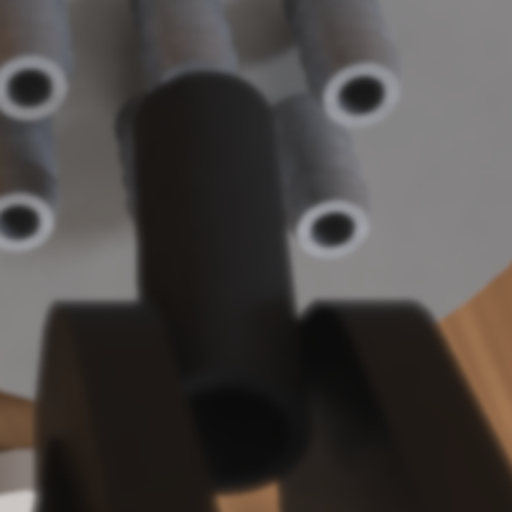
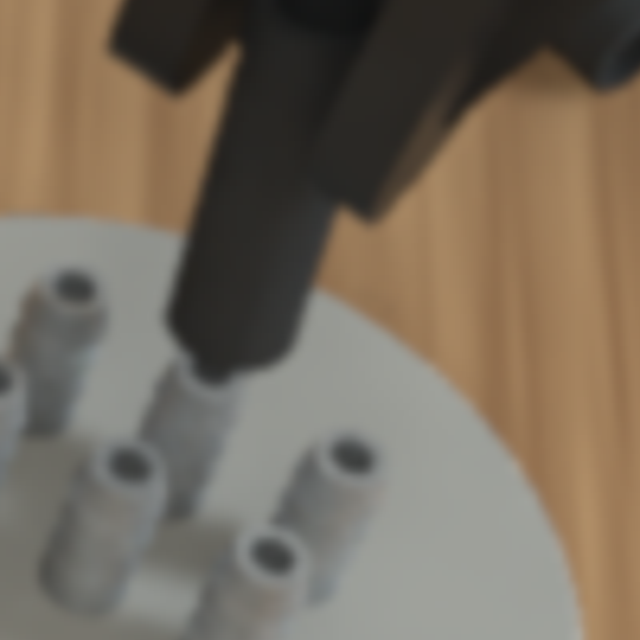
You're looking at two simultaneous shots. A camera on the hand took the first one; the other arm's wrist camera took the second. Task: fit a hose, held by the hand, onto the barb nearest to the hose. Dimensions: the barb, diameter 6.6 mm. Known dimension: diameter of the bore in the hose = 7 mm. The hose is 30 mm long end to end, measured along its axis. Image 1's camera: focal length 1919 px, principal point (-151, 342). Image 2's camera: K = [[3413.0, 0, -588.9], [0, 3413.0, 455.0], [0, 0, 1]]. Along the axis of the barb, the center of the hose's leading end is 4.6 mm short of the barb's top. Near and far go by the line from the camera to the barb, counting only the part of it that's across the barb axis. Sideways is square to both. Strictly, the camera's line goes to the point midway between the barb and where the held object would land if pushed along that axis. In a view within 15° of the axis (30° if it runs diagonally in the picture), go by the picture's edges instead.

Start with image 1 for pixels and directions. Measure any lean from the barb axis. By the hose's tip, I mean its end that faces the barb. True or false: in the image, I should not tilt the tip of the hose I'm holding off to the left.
False
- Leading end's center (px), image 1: (202, 126)
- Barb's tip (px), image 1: (195, 91)
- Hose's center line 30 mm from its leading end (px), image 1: (225, 429)
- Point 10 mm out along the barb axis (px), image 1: (213, 174)
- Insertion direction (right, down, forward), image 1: [0.02, -0.64, 0.77]
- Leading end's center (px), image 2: (229, 326)
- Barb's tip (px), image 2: (211, 370)
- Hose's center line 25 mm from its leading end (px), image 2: (308, 63)
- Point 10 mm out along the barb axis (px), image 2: (251, 278)
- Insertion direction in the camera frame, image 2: [-0.09, 0.61, 0.79]
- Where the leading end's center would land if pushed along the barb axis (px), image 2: (211, 369)
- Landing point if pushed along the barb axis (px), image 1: (194, 89)
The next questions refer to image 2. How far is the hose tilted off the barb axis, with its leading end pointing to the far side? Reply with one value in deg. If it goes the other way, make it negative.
-0.4
